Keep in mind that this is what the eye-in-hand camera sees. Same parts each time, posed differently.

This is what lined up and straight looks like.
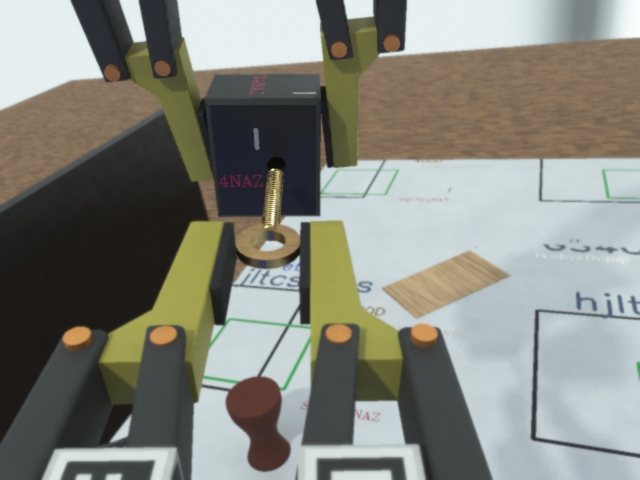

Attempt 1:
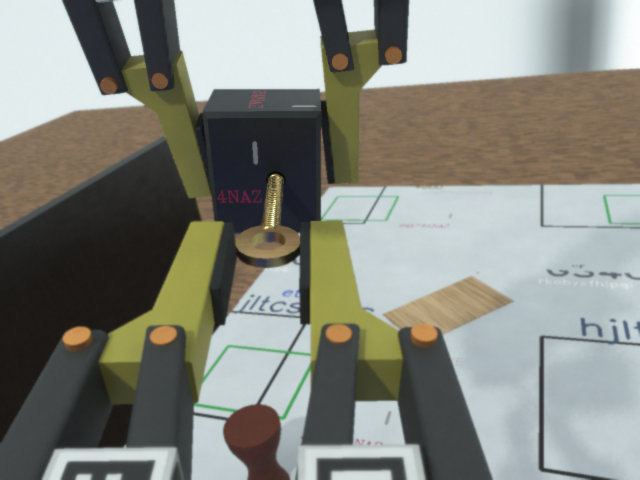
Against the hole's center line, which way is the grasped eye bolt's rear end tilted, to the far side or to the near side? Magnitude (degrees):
far side, 0.1°

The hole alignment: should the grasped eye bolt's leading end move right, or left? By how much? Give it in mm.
0.0 mm
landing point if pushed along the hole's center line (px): [276, 180]
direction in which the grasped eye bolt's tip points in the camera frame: [-0.01, -0.52, 0.86]

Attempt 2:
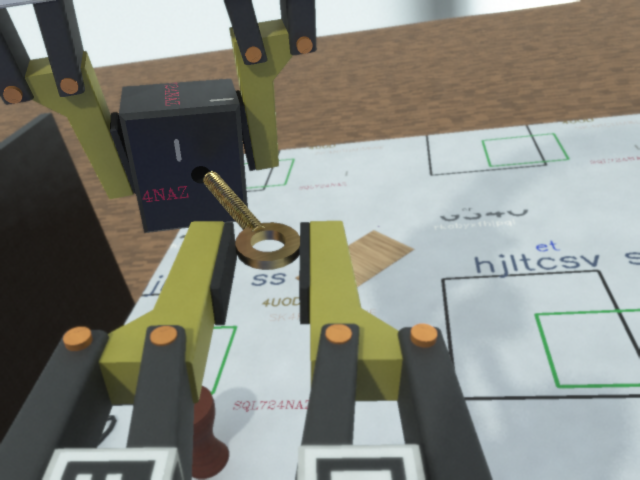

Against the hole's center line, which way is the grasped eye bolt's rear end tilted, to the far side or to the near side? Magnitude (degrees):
far side, 2.0°

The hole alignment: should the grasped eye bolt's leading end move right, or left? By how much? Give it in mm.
left, 2.7 mm
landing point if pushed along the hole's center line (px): [208, 164]
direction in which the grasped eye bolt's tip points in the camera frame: [-0.51, -0.52, 0.69]

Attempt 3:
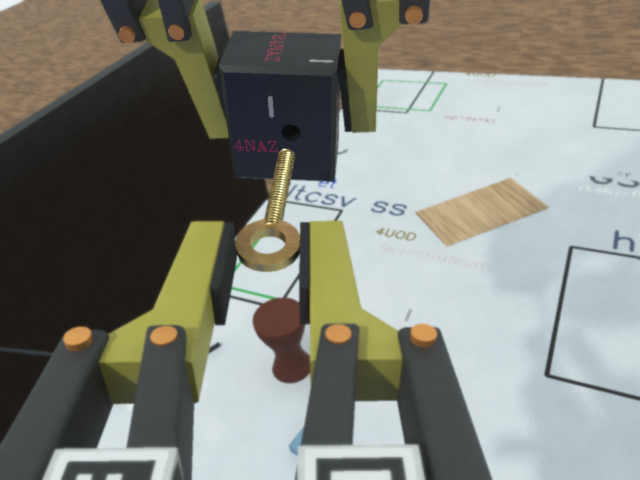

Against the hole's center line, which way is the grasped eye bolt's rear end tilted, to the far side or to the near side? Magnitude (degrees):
far side, 0.2°

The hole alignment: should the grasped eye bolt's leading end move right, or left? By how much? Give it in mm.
0.0 mm
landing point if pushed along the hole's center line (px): [291, 133]
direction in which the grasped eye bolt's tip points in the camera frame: [0.08, -0.70, 0.71]

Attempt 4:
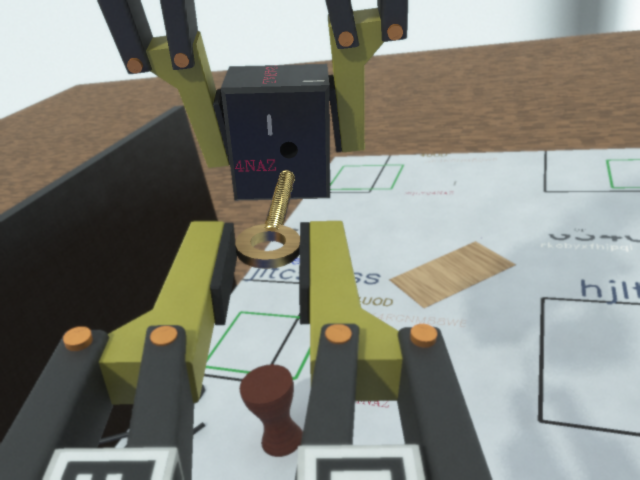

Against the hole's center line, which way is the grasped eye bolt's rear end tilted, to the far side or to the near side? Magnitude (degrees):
near side, 0.4°

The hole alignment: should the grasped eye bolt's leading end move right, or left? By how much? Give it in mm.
0.0 mm
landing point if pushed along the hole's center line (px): [288, 149]
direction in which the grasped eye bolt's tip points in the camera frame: [0.08, -0.55, 0.83]

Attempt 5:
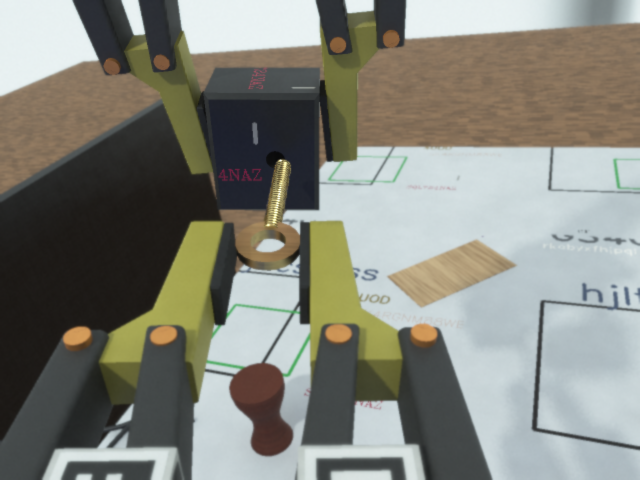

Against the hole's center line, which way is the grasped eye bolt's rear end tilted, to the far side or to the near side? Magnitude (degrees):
far side, 3.5°

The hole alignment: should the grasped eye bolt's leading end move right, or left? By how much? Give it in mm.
left, 2.6 mm
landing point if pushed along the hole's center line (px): [284, 153]
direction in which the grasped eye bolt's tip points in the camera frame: [0.05, -0.63, 0.78]

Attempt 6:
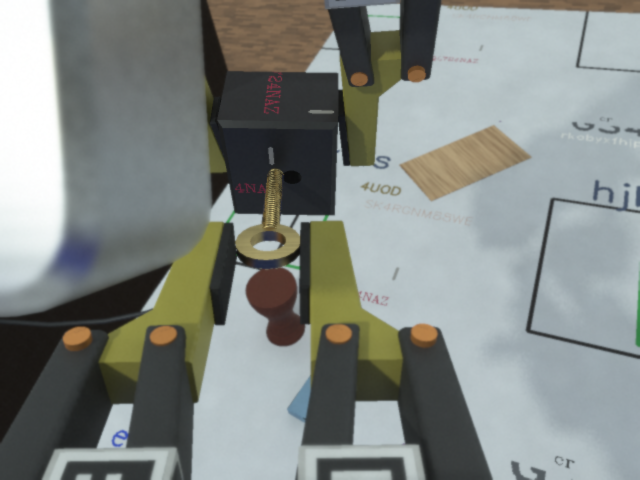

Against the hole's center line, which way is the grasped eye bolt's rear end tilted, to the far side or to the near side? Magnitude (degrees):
near side, 19.0°

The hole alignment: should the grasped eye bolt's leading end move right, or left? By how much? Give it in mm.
right, 5.0 mm
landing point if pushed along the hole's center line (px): [276, 169]
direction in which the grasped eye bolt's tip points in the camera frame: [-0.01, -0.56, 0.83]

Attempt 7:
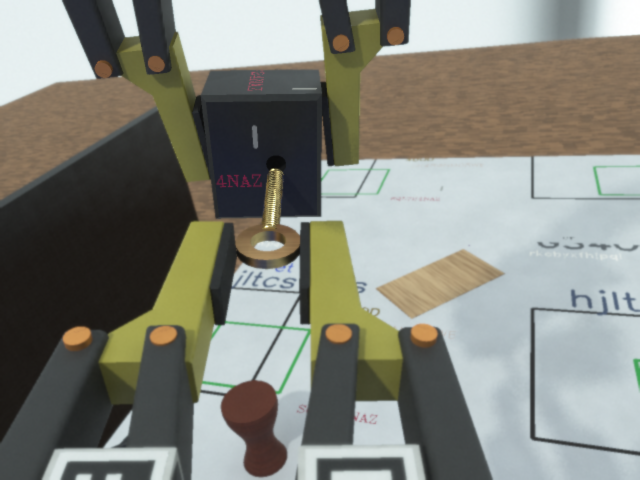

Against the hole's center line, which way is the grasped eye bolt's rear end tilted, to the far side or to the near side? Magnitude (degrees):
far side, 0.2°
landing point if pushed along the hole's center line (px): [275, 173]
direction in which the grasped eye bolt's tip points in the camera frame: [-0.01, -0.56, 0.83]
